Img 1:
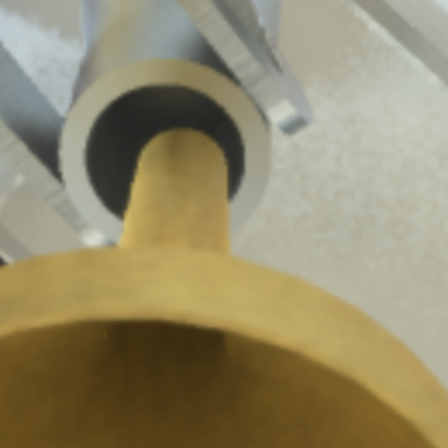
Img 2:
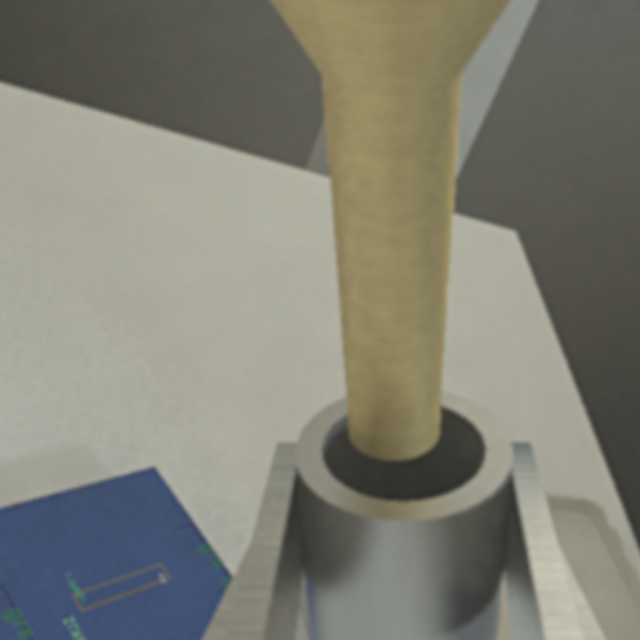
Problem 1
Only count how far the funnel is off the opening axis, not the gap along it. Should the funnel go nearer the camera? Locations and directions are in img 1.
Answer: Yes

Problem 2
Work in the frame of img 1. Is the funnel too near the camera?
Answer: No

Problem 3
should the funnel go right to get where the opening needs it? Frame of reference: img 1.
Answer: no
